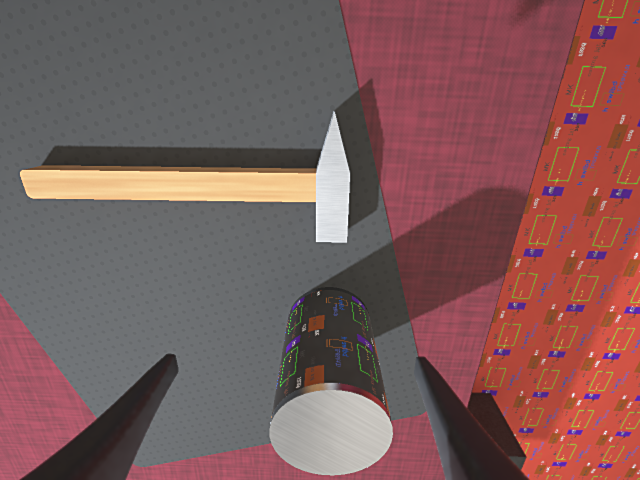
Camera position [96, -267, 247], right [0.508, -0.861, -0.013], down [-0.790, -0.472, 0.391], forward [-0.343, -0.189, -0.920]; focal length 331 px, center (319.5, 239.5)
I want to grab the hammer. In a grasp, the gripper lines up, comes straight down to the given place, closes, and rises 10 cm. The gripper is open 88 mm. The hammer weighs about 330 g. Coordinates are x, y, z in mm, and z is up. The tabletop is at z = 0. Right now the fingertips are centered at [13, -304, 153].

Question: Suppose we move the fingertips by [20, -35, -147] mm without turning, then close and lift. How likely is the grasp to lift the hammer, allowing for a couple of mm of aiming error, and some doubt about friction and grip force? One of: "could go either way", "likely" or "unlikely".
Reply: could go either way

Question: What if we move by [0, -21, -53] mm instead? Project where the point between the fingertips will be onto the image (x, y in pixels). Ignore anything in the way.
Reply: [339, 307]

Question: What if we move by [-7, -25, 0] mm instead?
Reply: [342, 399]
